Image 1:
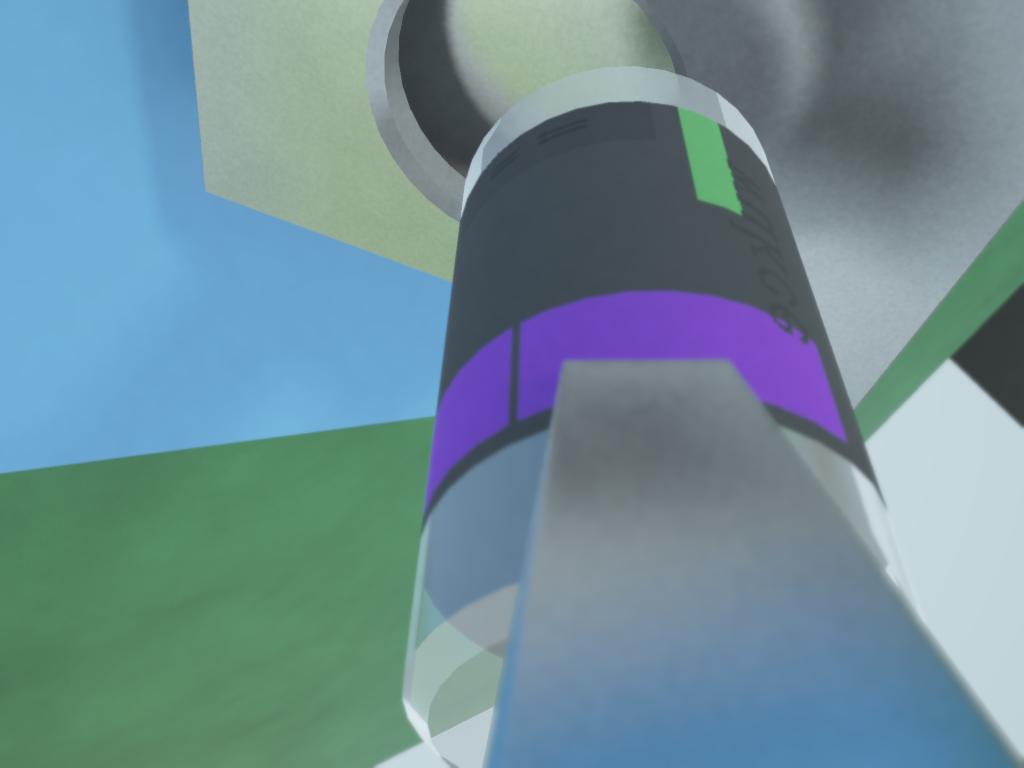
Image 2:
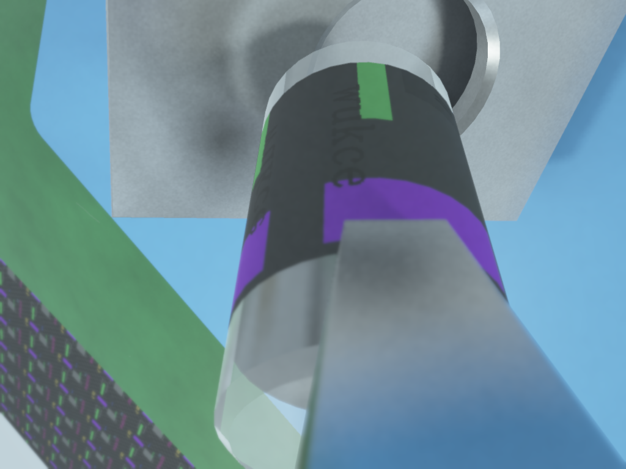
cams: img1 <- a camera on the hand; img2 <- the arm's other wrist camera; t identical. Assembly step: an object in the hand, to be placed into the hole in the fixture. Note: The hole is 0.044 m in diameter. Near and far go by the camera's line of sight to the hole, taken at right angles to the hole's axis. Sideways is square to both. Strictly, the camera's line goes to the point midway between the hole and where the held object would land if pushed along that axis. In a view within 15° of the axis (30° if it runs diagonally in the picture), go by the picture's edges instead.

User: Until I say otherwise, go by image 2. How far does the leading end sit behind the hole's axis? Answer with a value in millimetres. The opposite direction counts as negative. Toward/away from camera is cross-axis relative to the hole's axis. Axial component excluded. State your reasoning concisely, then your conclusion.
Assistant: Image 2: leading end at [356, 124], hole at [404, 82]
Image 1: leading end at [613, 204], hole at [523, 113]
Let g be the gap along the axis, d the offset away from image 2's camera, and s the offset to the right in image 2
s ≈ -13.5 mm
In image 2 it looks -0.2 mm out along the axis: 0.56 g + 0.83 d + 0.07 s = -0.2
In image 1 it looks 3.6 mm out along the axis: 0.57 g - 0.38 d + 0.73 s = 3.6
Solving: g = 16.7 mm, d = -10.4 mm
=> -10.4
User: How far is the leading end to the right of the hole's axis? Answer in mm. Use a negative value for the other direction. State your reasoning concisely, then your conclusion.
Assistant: Leading end at [356, 124], hole at [404, 82]
Gap along the axis ≈ 16.7 mm
Pushed straight in, it lands at [334, 89]
Its miss has a component of 60.1 px to the left
Scale that way ≈ 4.45 px/mm
Offset = 60.1 / 4.45 = 13.5 mm
=> -13.5
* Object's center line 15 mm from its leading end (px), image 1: [621, 276]
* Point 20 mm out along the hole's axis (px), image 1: [477, 194]
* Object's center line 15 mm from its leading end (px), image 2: [359, 169]
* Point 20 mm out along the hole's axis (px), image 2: [439, 123]
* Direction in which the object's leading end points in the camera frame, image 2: [0.03, -0.69, 0.72]
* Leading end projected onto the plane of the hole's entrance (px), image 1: [641, 134]
